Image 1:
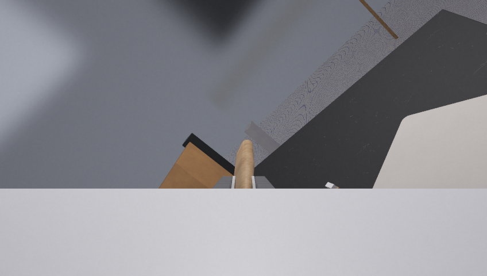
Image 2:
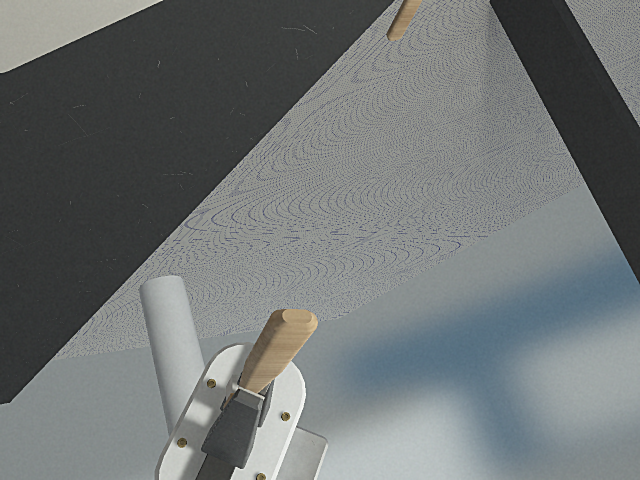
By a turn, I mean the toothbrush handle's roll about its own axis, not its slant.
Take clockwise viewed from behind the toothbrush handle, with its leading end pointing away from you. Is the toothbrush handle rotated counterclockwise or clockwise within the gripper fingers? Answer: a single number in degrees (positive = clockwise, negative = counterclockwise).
25
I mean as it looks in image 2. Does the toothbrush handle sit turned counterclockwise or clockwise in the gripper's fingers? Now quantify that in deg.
Counterclockwise, 25°
